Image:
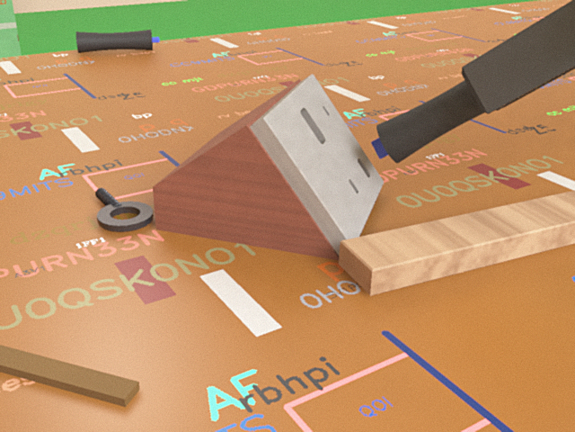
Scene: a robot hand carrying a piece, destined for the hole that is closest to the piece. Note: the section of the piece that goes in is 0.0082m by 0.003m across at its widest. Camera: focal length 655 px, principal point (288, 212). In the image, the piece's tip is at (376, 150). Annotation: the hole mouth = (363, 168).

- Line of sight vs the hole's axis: 69°
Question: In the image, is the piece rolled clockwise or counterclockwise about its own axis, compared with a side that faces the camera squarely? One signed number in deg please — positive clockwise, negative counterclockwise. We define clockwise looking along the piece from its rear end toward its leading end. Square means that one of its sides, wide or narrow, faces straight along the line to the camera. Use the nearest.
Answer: 3
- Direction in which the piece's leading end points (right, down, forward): [-0.80, 0.43, 0.43]
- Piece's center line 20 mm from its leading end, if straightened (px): (417, 127)
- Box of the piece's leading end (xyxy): [370, 142, 381, 159]
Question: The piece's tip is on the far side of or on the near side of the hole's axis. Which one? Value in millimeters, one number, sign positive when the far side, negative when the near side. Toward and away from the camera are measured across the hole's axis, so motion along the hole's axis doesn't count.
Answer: -1.2
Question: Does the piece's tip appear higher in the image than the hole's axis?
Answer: Yes
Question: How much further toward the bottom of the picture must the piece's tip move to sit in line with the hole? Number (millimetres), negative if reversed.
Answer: 3.9
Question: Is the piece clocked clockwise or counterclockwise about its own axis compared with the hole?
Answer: Clockwise
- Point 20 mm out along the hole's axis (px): (403, 145)
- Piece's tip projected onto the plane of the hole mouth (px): (358, 160)
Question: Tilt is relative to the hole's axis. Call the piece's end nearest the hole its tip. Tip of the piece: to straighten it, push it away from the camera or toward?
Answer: Away
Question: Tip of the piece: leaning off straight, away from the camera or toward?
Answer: Toward
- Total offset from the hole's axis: 4.1 mm
